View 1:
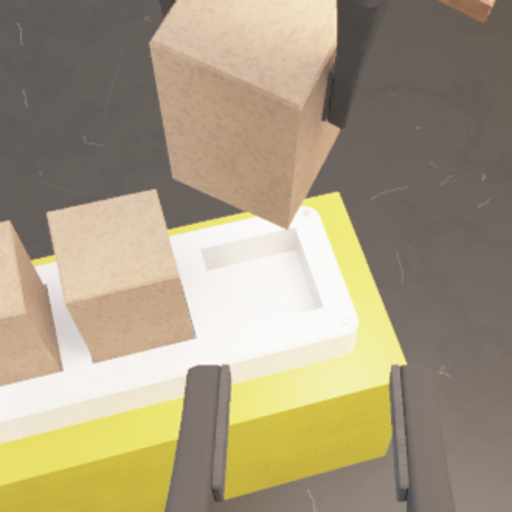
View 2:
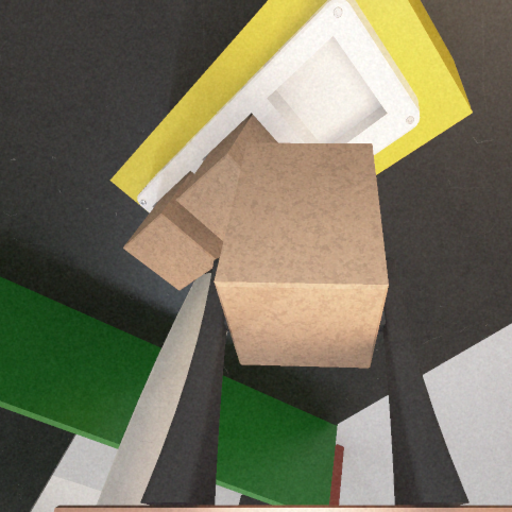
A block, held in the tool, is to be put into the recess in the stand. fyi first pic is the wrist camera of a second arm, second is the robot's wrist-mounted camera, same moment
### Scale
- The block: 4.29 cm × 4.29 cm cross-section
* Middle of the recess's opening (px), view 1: [261, 277]
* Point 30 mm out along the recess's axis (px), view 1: [258, 235]
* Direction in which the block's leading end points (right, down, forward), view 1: [-0.08, 0.25, 0.96]
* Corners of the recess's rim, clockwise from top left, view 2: [266, 98], [333, 35], [387, 113], [321, 162]
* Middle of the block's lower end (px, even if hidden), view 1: [257, 156]
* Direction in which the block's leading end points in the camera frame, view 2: [0.04, -0.78, 0.62]

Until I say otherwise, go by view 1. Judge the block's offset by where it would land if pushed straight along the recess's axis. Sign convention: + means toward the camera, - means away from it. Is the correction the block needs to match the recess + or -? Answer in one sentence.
The correction is -.

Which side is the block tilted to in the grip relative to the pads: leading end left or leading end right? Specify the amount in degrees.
2° right
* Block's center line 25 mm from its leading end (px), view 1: [258, 108]
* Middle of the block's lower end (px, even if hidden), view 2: [310, 192]

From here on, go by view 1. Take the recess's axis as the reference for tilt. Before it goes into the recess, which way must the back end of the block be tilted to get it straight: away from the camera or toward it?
The back end must be tilted 9° away from the camera.

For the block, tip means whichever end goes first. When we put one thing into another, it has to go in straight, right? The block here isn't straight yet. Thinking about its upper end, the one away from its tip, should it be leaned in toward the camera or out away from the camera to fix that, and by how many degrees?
Out away from the camera, 9 degrees.
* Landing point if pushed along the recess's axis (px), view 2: [332, 112]
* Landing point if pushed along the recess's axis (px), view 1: [264, 285]
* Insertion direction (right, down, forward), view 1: [-0.03, 0.40, 0.92]
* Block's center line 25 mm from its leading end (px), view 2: [307, 238]
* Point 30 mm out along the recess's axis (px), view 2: [318, 129]
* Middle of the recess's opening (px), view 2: [326, 105]
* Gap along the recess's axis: 79.5 mm
